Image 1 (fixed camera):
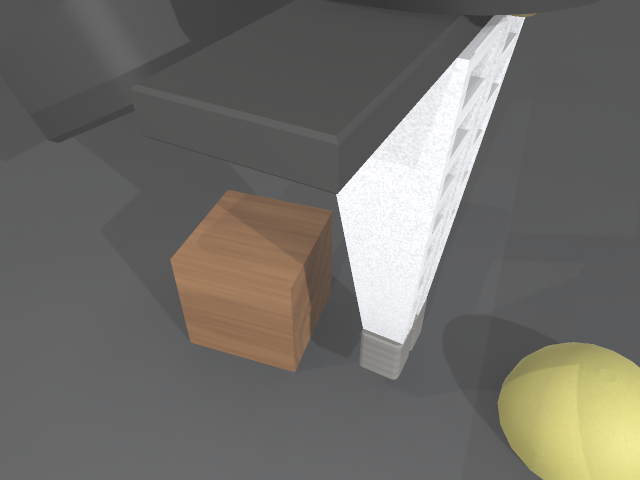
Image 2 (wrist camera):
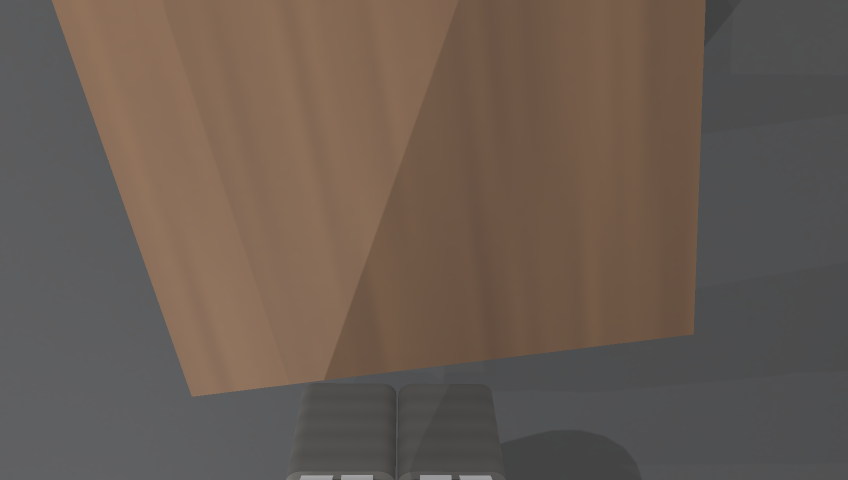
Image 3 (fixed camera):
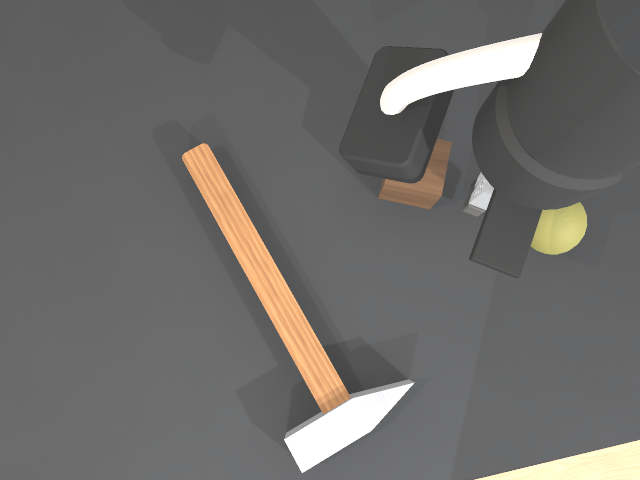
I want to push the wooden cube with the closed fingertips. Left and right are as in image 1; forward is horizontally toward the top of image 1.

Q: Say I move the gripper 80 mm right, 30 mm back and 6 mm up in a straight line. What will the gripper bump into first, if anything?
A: The dome
